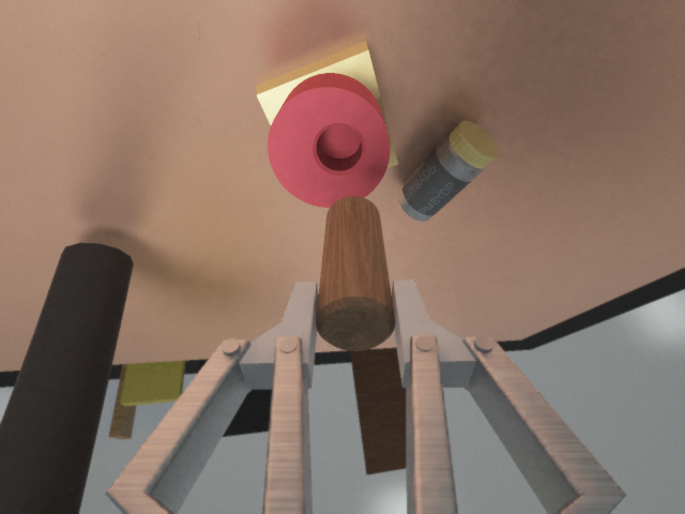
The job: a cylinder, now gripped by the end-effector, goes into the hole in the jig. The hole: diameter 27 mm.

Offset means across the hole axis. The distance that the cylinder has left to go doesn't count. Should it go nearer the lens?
Yes
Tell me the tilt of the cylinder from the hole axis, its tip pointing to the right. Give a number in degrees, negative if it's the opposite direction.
0
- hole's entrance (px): [339, 150]
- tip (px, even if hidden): [353, 218]
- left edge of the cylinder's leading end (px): [330, 217]
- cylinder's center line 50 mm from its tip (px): [354, 292]
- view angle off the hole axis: 20°
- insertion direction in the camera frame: [0.01, -0.61, 0.79]
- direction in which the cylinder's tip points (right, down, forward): [0.01, -0.61, 0.79]
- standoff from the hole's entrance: 56.2 mm
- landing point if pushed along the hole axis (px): [351, 169]
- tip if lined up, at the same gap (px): [336, 195]
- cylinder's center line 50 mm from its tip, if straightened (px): [354, 292]
